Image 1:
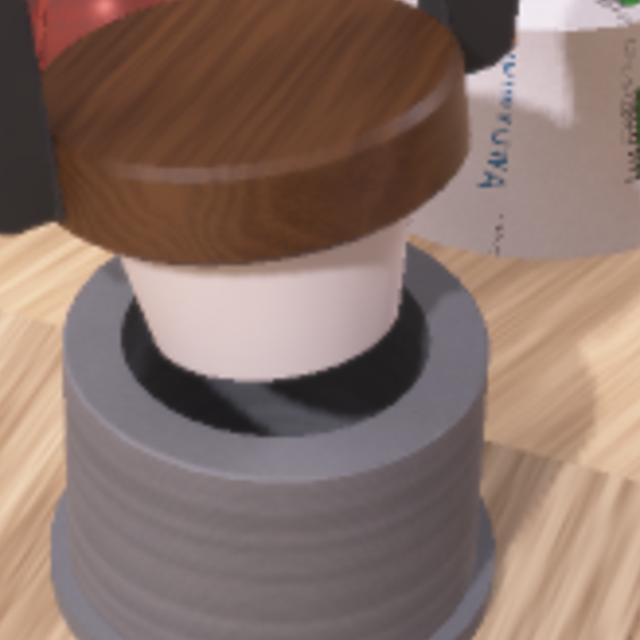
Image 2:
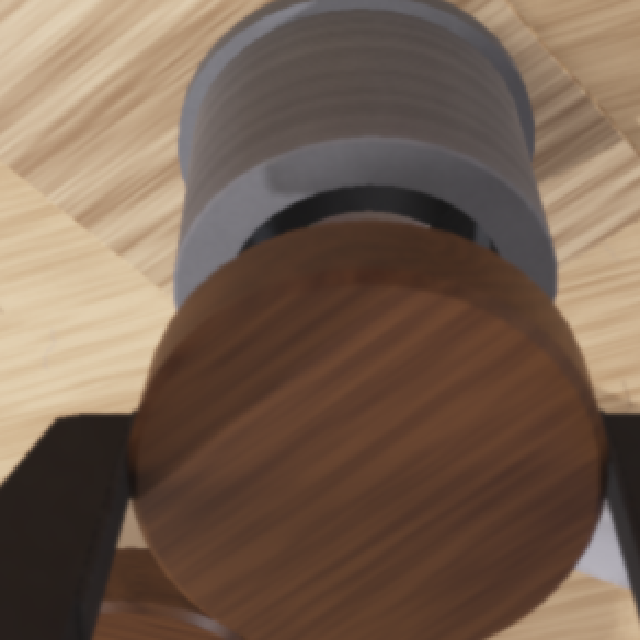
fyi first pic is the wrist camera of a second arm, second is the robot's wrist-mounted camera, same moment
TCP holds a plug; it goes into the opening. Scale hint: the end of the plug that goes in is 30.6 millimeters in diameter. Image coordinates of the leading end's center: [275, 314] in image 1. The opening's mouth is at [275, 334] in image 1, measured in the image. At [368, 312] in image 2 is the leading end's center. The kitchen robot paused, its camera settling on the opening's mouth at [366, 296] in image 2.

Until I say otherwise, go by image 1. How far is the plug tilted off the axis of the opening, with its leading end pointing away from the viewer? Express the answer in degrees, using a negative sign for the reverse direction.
-8.3

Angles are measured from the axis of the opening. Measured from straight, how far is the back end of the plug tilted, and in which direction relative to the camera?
8.3°, away from the camera

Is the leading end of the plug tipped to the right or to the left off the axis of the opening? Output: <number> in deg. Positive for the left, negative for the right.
-7.8

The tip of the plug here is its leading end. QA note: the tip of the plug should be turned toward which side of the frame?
Left

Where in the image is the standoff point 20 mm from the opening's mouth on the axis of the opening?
[277, 173]

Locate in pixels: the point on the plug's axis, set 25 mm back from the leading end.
[244, 91]

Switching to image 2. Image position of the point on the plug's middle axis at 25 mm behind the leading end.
[368, 468]

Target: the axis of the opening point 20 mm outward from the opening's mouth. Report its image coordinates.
[376, 441]

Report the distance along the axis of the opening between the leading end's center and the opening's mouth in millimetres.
2.6 mm

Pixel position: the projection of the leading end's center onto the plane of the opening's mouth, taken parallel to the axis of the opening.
[367, 295]

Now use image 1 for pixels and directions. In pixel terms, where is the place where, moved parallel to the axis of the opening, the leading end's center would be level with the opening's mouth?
[275, 334]
